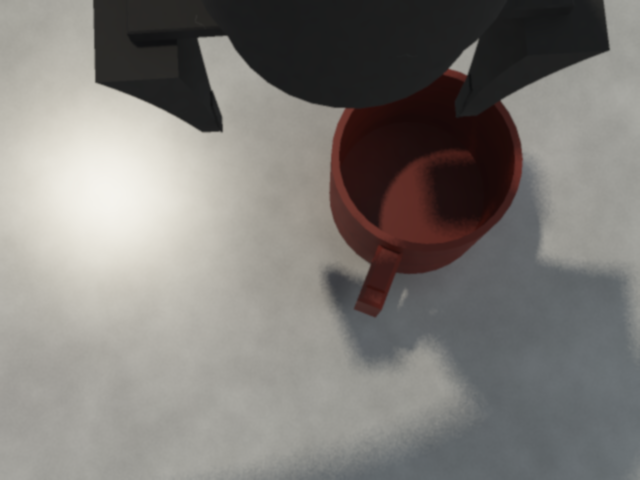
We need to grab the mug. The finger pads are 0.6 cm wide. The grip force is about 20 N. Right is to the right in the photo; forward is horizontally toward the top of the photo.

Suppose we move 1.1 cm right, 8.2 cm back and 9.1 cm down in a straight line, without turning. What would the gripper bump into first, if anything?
Nothing
